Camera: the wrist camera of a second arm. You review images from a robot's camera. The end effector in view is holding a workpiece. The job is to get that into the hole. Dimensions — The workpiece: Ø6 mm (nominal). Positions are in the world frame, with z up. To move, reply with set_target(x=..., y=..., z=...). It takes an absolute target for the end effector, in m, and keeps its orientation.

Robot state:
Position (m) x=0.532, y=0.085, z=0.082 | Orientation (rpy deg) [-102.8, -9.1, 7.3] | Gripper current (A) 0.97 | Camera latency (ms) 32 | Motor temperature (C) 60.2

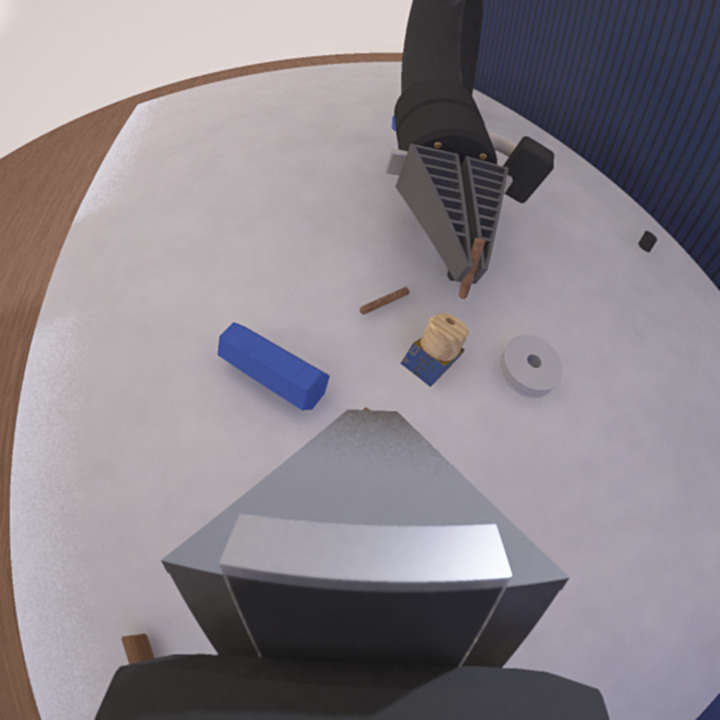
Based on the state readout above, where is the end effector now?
x=0.532, y=0.085, z=0.082
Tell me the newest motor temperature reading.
60.2 C
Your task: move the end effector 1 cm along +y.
set_target(x=0.532, y=0.095, z=0.082)
